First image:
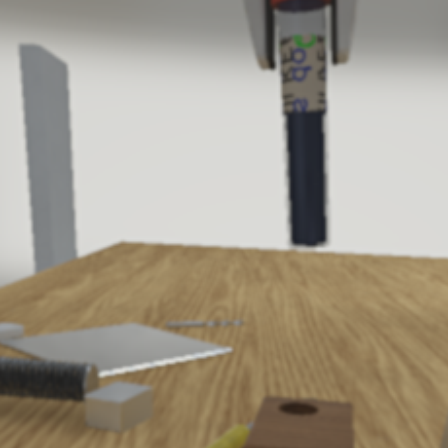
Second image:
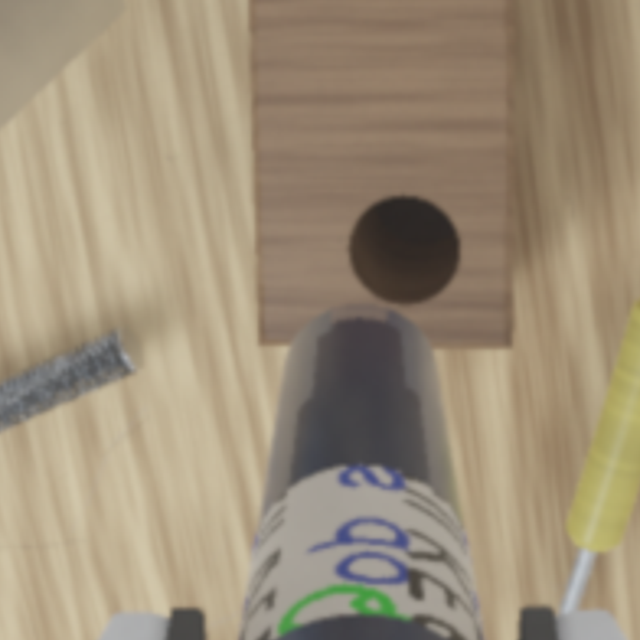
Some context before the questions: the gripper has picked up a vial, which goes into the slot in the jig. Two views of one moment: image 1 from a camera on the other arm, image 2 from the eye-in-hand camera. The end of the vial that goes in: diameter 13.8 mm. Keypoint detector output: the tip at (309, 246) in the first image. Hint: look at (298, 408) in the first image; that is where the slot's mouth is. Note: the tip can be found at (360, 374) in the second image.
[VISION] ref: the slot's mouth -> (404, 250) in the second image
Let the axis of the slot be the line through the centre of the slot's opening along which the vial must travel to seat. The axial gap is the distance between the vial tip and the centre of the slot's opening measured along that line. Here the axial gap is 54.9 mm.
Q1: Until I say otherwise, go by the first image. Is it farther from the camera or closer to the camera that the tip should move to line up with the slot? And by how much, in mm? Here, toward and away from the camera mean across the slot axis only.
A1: 2 mm farther

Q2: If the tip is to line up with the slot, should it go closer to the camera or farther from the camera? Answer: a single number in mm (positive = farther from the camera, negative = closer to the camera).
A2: 2
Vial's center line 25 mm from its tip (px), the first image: (306, 162)
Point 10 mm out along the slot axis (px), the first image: (300, 381)
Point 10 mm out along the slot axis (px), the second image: (398, 269)
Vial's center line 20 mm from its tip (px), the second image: (360, 458)
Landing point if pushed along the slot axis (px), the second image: (405, 237)
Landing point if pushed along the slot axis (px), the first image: (297, 410)
